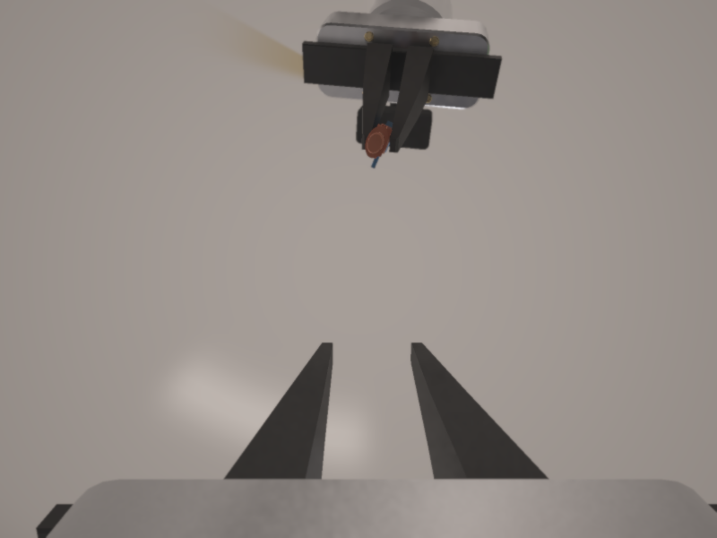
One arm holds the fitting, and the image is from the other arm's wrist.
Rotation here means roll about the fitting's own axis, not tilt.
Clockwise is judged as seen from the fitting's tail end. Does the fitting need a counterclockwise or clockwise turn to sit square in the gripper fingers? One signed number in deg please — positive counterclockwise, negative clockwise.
-17.7

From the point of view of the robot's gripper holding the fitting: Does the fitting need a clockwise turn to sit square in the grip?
Yes

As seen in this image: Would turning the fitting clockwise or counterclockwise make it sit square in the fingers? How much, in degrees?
Counterclockwise, 17.7°
